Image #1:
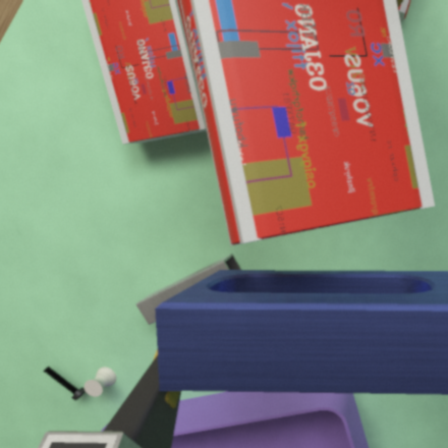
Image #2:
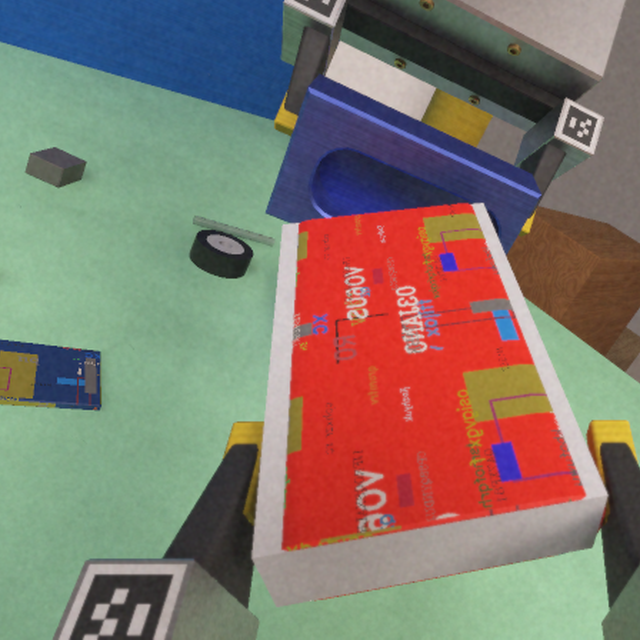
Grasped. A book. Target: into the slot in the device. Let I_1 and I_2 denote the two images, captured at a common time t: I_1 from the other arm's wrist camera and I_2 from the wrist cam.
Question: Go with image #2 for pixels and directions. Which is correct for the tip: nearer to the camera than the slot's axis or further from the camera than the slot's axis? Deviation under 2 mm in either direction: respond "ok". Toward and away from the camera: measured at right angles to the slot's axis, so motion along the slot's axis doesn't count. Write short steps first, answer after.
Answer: Image #2: tip at [389, 239], slot at [407, 213]
Image #1: tip at [334, 225], slot at [321, 282]
Let g be the gap along the axis, d the offset away from image #2's camera, and s the offset to the right in image #2
s ≈ -4.8 mm
In image #2 it looks 8.7 mm out along the axis: 0.39 g + 0.92 d + 0.03 s = 8.7
In image #1 it looks 17.3 mm out along the axis: 0.98 g + 0.21 d - 0.05 s = 17.3
Solving: g = 16.9 mm, d = 2.5 mm
Answer: further

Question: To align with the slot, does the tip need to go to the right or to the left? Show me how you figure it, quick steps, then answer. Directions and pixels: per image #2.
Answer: Tip at [389, 239], slot at [407, 213]
Gap along the axis ≈ 17.0 mm
Pushed straight in, it lands at [392, 217]
Its miss has a component of 14.2 px to the left
Scale that way ≈ 2.95 px/mm
Offset = 14.2 / 2.95 = 4.8 mm
Answer: right

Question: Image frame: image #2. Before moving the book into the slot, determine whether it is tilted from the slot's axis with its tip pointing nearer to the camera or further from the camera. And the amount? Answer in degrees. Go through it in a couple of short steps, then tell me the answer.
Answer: If it were straight, the book would be seen about 26° from end-on
It's seen about 34° from end-on
Its tail end leans 34 - 26 = 8° further from the camera, so its tip points nearer to the camera
Answer: 8 degrees nearer

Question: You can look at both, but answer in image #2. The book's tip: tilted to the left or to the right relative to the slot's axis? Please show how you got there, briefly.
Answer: Tip at [389, 239]
50 mm back along its center line: [407, 350]
If it were straight, that would be at [376, 328]
The difference has a component of 33.5 px to the right
At about 4.09 px/mm, that's 33.5 / 4.09 = 8.2 mm
Its tail end leans asin(8.2 / 50) = 9° that way, so its tip points to the left
Answer: left

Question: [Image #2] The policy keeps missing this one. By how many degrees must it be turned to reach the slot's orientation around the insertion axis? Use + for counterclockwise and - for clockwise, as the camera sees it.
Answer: -28°

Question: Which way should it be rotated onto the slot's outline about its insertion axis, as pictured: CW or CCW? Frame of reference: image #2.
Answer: CW
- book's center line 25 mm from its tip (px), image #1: [318, 144]
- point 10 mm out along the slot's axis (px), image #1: [321, 249]
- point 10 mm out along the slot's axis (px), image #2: [406, 225]
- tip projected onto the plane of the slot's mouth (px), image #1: [334, 280]
